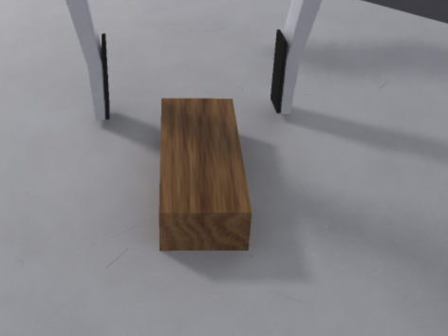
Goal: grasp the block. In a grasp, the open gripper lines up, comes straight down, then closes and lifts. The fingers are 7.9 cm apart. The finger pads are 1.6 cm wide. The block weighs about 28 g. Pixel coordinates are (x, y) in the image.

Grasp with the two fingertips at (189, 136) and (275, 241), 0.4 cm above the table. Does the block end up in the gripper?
No
